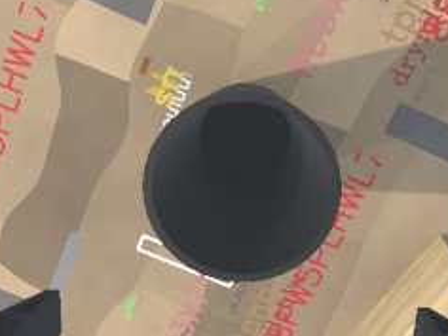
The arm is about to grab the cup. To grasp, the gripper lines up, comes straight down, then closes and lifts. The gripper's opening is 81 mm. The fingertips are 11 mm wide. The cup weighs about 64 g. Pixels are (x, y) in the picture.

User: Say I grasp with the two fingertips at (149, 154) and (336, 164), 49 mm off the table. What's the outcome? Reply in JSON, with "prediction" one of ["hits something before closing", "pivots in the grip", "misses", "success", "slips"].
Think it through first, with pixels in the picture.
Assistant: Way in: clear.
The fingers overlap it by 47 mm from their tips.
Width at the pads: 72 mm
Once gripped, the pads press on it head-on.
Weight: about 64 g
Center of mass: (243, 158), 1 mm horizontally from the middle of where it's gripped
The pads can hold that.
Answer: {"prediction": "success"}
